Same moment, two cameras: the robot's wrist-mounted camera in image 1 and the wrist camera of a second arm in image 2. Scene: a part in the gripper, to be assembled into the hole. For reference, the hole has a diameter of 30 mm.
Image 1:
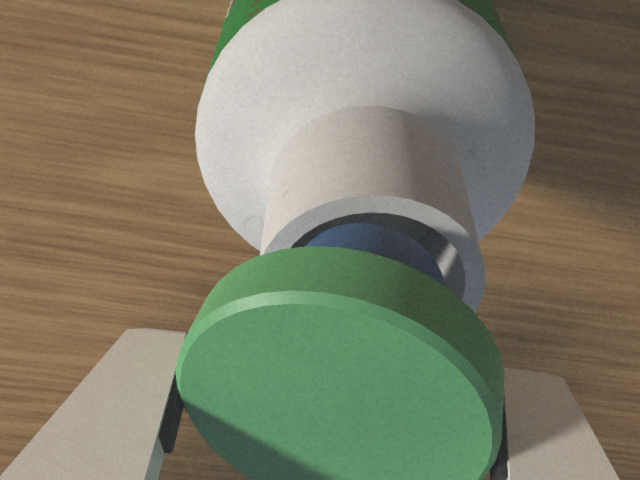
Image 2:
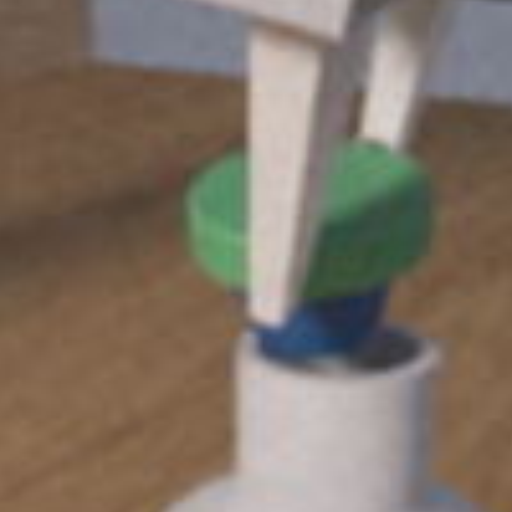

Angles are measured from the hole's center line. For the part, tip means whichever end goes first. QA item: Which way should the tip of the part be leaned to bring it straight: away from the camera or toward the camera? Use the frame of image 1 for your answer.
The tip should be leaned 1.6° toward the camera.
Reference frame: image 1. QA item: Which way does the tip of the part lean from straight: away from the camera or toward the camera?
The tip leans 1.6° away from the camera.
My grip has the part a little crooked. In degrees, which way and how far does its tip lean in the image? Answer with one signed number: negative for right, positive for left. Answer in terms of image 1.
-12.5°
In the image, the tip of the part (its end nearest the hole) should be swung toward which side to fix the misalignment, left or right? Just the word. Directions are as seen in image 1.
left
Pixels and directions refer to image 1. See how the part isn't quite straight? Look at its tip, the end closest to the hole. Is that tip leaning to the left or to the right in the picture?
Right
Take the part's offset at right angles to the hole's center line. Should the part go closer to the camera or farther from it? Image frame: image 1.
Farther
